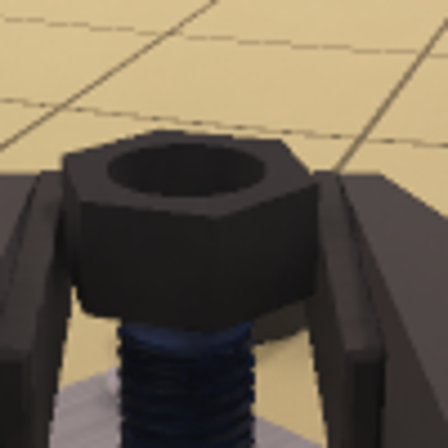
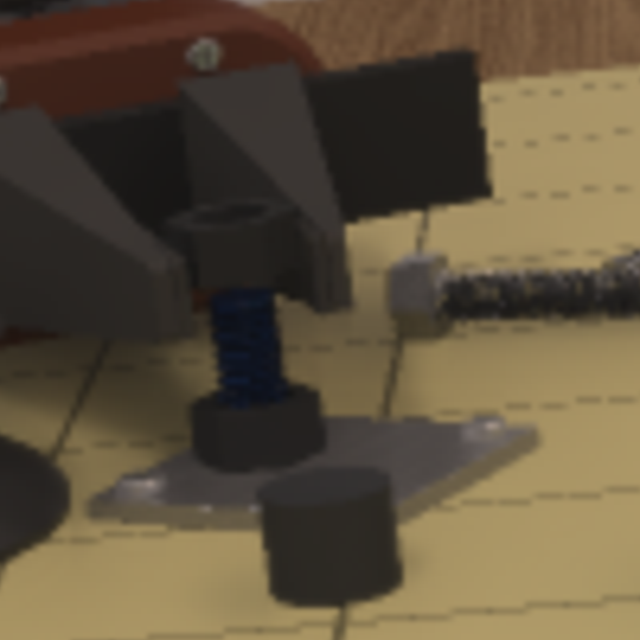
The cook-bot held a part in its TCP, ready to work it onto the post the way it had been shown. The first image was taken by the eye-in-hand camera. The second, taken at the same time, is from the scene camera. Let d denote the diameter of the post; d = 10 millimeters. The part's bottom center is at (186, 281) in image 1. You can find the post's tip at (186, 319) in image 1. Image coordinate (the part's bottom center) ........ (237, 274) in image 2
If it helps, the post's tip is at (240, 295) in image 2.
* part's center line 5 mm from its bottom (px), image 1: (186, 216)
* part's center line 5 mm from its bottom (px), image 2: (232, 239)
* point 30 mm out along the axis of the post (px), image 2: (213, 83)
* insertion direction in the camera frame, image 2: [0.14, 0.98, 0.17]
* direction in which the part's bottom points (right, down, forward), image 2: [0.14, 0.97, 0.17]
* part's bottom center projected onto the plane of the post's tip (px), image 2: (240, 295)
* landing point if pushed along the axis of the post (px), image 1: (187, 319)
